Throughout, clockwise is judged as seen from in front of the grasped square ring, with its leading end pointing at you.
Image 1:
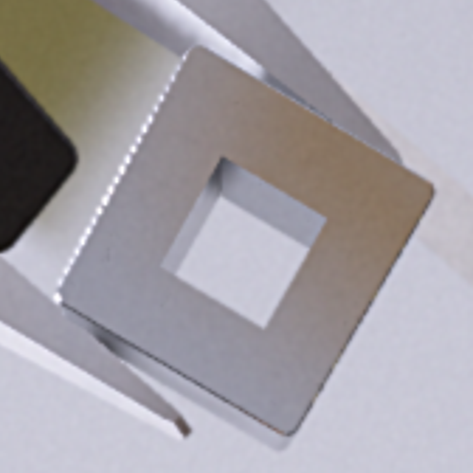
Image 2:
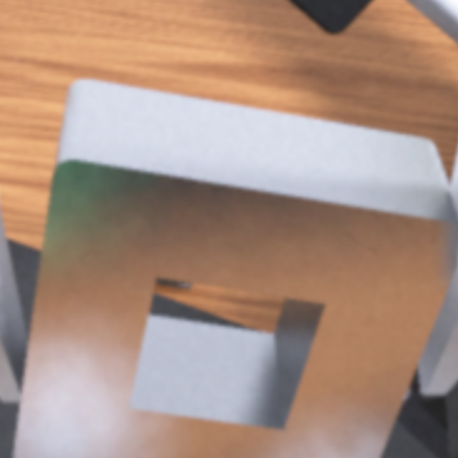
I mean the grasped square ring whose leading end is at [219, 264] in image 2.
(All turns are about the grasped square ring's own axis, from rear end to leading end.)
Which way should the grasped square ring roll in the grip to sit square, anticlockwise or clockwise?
clockwise
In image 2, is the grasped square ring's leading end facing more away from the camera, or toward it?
away
